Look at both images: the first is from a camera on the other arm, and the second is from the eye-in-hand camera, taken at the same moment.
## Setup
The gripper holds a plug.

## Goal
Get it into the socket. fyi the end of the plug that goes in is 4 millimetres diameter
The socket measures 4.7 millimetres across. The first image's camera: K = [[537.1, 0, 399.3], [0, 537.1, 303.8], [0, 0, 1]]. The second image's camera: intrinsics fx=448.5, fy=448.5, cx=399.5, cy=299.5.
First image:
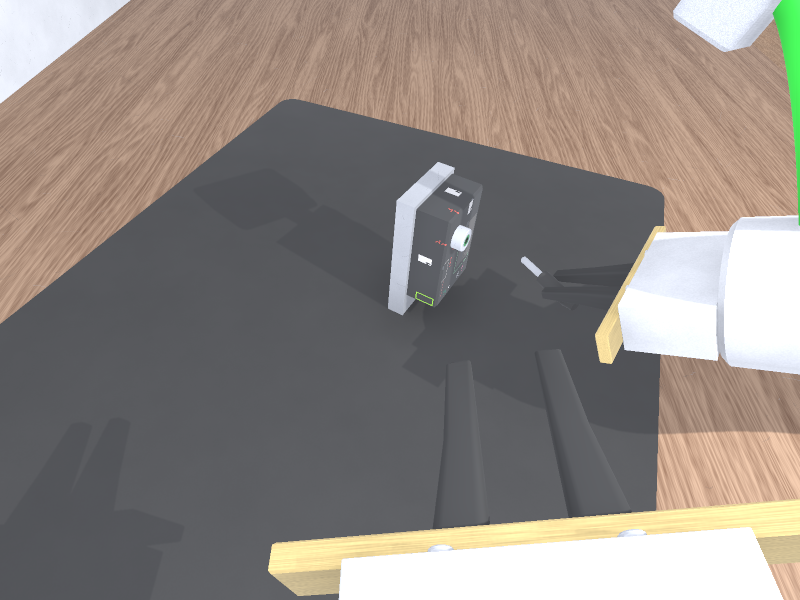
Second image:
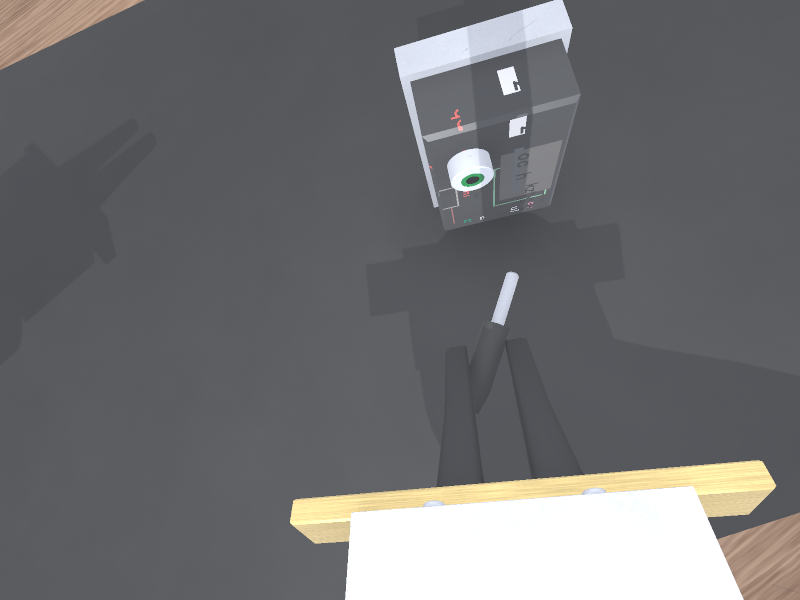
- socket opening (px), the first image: (466, 240)
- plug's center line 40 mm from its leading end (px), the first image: (568, 300)
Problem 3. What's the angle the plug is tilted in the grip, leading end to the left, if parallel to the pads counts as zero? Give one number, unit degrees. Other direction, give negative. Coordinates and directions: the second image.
-26
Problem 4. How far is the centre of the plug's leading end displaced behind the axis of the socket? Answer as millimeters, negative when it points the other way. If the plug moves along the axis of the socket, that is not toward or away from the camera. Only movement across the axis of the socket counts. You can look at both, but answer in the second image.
1.7
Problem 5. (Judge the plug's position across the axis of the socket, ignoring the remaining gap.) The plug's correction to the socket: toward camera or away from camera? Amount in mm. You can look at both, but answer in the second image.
Toward camera, 1.7 mm.
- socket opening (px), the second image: (472, 180)
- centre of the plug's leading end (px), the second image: (513, 273)
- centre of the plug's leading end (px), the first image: (522, 258)
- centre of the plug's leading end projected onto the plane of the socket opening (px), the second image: (488, 177)
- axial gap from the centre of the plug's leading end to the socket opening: 35.3 mm
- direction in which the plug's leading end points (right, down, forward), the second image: [0.34, -0.92, 0.19]
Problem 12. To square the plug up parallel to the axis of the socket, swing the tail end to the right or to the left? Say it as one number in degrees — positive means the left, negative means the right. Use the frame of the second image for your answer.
-29
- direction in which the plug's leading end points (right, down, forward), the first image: [-0.51, -0.64, 0.58]
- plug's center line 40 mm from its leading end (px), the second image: (475, 394)
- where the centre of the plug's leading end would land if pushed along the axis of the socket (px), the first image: (469, 237)
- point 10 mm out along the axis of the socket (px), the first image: (481, 246)
